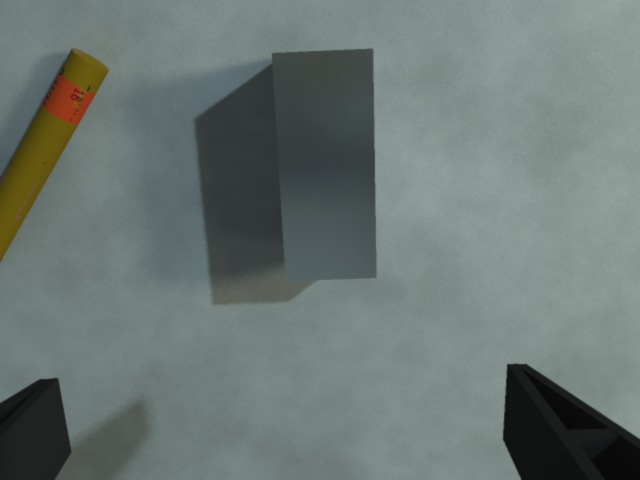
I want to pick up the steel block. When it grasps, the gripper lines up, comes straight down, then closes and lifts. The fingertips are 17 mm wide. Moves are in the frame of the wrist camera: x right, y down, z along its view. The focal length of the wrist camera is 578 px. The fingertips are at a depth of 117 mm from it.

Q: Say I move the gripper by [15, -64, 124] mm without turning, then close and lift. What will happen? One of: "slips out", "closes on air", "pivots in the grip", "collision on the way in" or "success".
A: success
